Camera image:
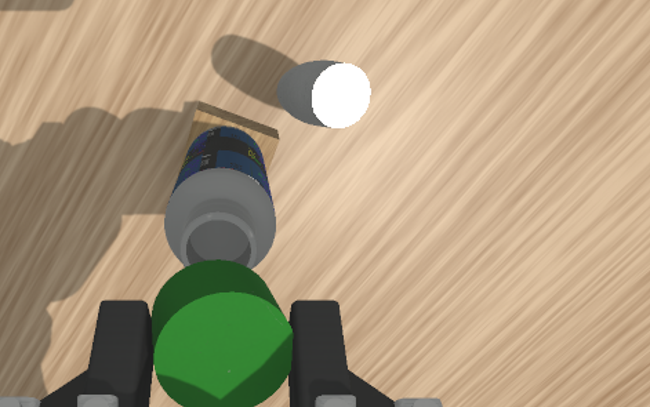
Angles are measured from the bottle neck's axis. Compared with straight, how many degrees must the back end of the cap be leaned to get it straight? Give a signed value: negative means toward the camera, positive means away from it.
+4°

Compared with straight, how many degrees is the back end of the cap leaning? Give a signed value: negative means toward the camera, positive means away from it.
-4°

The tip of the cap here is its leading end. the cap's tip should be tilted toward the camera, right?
yes

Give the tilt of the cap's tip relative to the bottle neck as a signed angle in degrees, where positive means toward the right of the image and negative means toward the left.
-10°

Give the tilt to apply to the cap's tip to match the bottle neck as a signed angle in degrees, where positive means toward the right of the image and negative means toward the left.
+10°

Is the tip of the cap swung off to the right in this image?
No.
